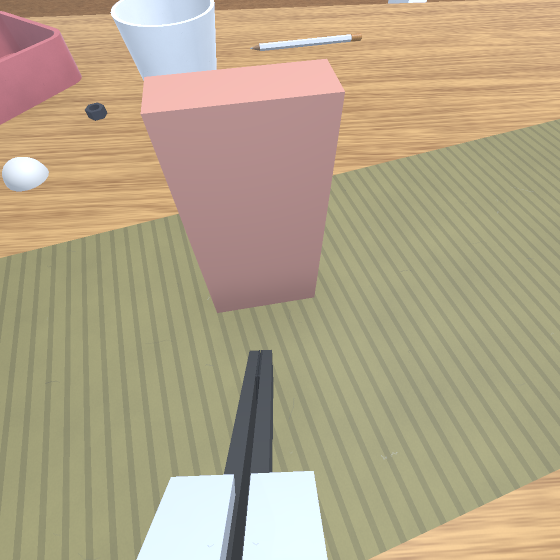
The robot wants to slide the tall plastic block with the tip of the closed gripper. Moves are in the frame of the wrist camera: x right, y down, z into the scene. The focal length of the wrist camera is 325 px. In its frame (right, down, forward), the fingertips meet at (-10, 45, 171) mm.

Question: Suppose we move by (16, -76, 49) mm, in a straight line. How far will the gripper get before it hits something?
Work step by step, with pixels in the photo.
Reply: Path of the gripper's tip: (261, 366) to (288, 235)
Height above the table: 14 mm to 14 mm
After 39 mm, a finger hits the tall plastic block at (264, 288).
Answer: About 39 mm

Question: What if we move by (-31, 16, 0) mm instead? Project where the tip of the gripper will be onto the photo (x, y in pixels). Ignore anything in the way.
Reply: (202, 397)
